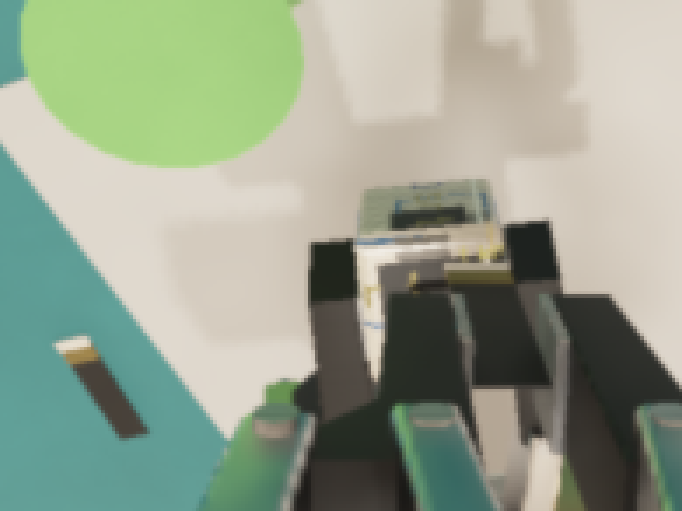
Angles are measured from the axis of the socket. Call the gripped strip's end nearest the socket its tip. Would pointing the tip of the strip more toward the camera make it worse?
No

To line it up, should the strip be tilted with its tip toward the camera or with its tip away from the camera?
Tilt it 6° with its tip toward the camera.

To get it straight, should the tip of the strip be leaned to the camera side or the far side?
Lean it 6° to the camera side.

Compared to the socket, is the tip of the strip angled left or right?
Left.

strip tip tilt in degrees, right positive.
-2

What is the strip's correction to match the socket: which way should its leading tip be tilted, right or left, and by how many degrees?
Right, 2 degrees

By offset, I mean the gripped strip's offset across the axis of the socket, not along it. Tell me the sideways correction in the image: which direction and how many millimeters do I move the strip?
Left, 5.7 mm

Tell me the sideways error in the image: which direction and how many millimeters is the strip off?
Right, 5.7 mm

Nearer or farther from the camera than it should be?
nearer

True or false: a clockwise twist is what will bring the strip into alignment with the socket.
False

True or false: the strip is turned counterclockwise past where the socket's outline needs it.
False
